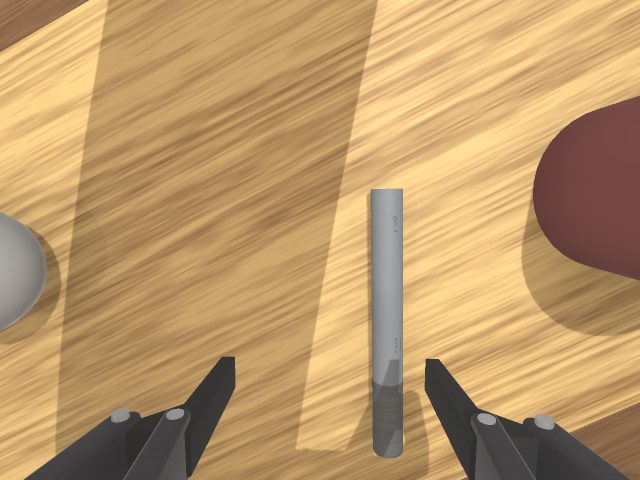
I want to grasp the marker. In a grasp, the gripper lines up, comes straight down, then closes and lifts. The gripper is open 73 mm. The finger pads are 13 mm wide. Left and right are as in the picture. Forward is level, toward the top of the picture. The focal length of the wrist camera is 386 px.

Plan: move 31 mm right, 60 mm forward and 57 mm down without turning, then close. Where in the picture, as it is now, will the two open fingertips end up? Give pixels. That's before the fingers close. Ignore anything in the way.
(318, 210) and (461, 210)

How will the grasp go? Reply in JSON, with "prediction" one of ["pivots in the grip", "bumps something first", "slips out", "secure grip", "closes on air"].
{"prediction": "secure grip"}
